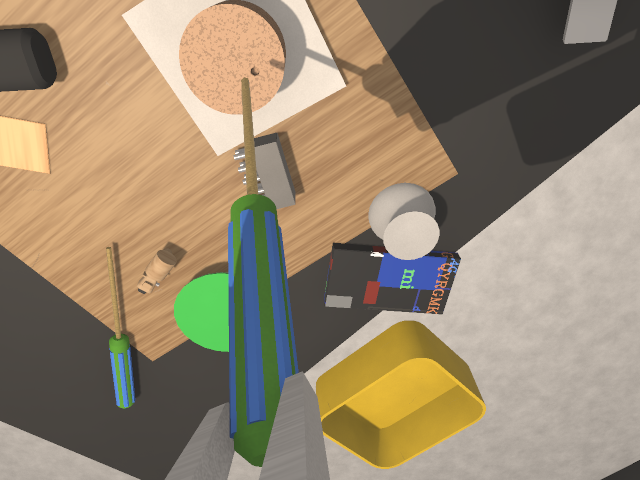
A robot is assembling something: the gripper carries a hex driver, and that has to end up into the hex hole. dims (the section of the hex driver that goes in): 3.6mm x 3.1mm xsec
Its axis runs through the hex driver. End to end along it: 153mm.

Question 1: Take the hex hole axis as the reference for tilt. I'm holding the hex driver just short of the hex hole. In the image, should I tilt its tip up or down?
Down
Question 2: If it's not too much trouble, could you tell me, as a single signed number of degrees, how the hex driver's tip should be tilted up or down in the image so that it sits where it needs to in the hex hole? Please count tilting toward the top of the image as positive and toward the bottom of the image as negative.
-15.5°
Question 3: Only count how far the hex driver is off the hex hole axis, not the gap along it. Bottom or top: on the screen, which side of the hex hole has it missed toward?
top
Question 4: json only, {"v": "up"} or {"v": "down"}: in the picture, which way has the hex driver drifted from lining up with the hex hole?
{"v": "up"}
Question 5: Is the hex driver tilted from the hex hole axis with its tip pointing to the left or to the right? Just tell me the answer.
left
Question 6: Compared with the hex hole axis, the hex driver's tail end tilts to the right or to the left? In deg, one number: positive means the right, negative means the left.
+5.9
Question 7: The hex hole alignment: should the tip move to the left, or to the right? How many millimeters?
right, 2 mm
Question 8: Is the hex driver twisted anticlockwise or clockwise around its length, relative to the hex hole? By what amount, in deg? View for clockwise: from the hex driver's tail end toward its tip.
Can't tell exactly from this view: somewhere between 1.0 deg clockwise and 31.0 deg anticlockwise. A closer look or another angle would help.
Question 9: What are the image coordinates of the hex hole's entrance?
(254, 71)
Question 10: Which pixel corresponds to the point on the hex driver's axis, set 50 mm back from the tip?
(249, 149)
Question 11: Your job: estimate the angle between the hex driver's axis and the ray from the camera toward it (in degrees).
27.1 deg
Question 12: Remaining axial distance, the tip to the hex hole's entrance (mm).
Hard to tell when looking along the axis: roughly 20 to 45 mm. A side view would help.
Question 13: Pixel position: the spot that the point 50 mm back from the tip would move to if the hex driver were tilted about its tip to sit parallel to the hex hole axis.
(230, 113)
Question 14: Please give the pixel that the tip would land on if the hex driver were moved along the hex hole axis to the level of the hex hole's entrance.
(251, 67)
